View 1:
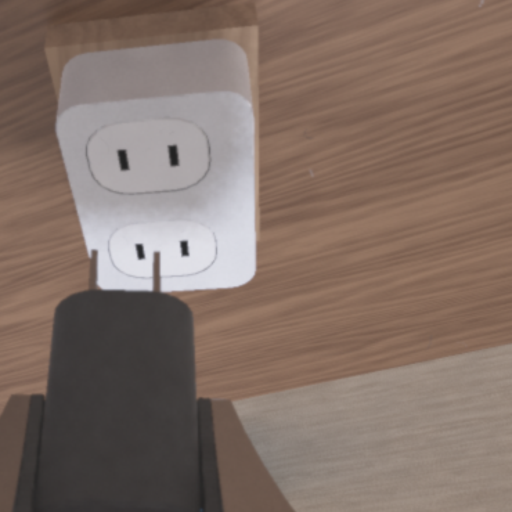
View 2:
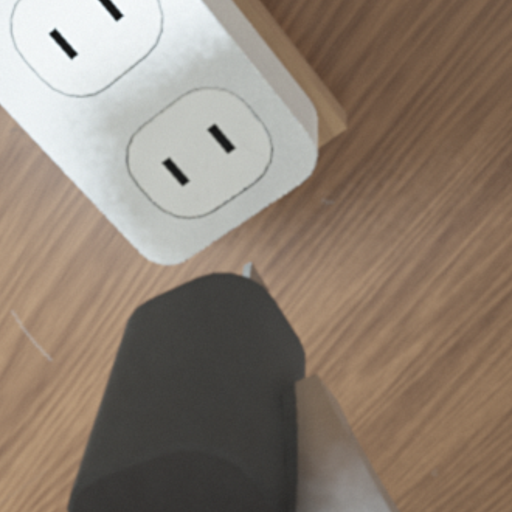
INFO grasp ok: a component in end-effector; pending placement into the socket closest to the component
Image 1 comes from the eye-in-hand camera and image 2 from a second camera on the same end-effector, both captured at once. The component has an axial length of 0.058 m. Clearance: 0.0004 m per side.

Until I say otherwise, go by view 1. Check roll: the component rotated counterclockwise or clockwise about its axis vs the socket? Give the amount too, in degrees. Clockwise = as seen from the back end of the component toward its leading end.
clockwise, 9 degrees
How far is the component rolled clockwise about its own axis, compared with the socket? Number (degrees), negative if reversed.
9
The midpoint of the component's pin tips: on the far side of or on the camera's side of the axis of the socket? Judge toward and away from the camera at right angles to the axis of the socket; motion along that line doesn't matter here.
camera's side
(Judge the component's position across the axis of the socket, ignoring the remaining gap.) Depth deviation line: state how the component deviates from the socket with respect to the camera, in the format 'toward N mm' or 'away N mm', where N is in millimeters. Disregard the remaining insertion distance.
toward 11 mm
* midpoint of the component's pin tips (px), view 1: (125, 259)
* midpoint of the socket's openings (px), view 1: (148, 158)
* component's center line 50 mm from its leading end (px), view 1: (118, 488)
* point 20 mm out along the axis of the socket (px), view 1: (147, 215)
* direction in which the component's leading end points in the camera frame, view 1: [0.03, -0.78, 0.62]
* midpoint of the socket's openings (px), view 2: (198, 155)
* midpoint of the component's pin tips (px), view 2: (225, 290)
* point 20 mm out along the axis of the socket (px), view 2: (187, 197)
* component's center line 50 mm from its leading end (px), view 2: (190, 488)
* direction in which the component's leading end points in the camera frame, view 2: [0.11, -0.51, 0.85]
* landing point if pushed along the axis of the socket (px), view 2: (242, 186)
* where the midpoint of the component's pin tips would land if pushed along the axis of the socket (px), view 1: (130, 124)
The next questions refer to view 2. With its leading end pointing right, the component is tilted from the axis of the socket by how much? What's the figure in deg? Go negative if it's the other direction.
0
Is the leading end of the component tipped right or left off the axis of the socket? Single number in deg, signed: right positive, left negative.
0
